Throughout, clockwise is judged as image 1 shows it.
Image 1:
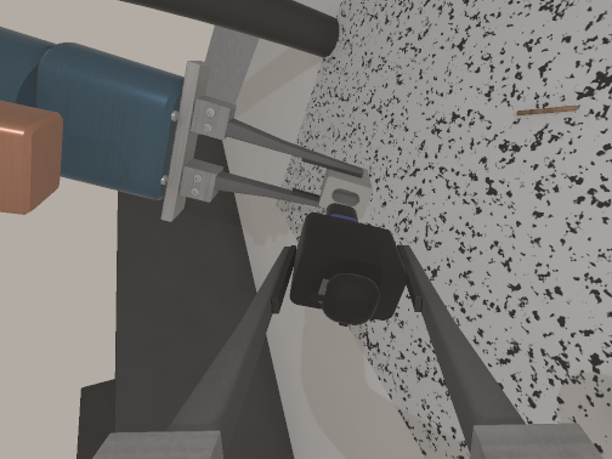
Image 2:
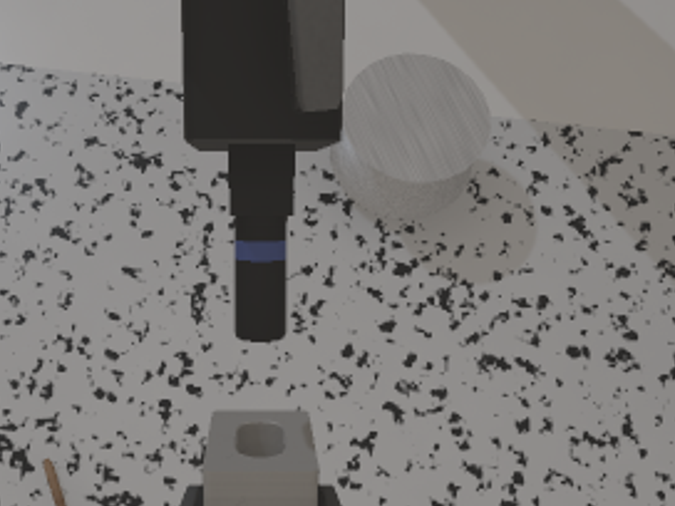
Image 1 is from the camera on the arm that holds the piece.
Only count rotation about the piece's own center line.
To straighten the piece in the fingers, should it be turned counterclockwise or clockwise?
counterclockwise
